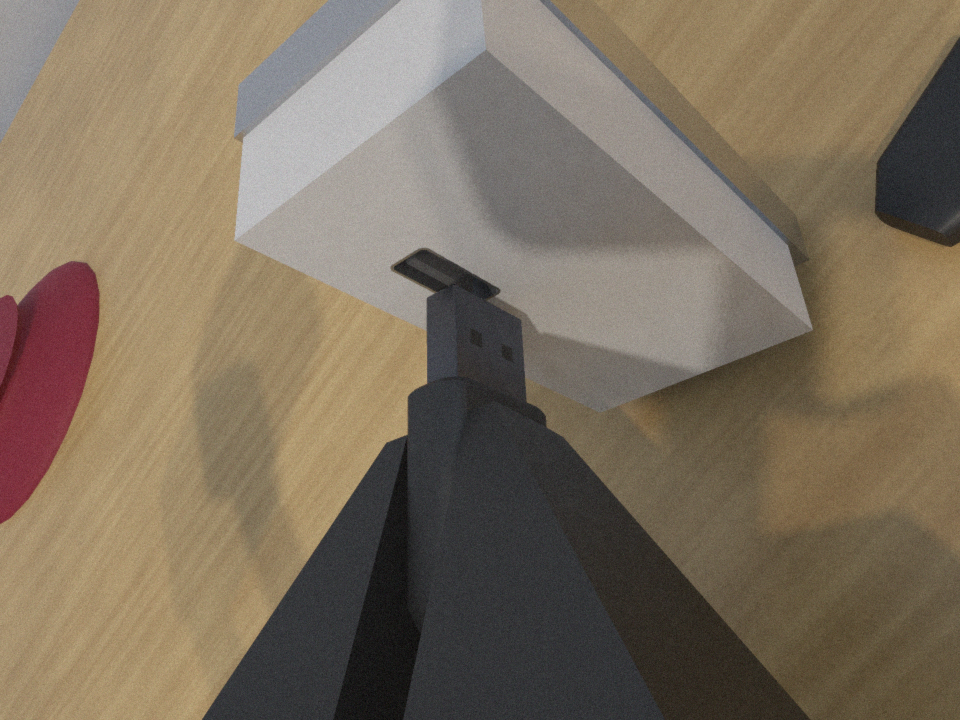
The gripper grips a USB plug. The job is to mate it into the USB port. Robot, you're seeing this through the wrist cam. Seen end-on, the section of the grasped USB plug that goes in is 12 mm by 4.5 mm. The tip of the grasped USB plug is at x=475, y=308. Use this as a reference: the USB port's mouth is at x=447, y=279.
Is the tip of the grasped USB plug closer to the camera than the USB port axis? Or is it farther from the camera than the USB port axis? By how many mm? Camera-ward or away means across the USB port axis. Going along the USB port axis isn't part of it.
farther, 3.5 mm
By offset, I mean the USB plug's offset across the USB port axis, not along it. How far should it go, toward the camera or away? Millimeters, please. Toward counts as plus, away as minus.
+3.5 mm
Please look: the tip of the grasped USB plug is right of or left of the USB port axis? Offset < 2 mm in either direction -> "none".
right
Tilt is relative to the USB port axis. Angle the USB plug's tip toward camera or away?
away
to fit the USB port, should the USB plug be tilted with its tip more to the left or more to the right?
left
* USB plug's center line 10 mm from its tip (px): x=478, y=386
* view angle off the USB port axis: 56°
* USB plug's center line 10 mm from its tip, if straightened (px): x=481, y=385
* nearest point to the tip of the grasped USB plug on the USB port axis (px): x=447, y=293
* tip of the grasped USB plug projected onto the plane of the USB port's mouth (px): x=474, y=294
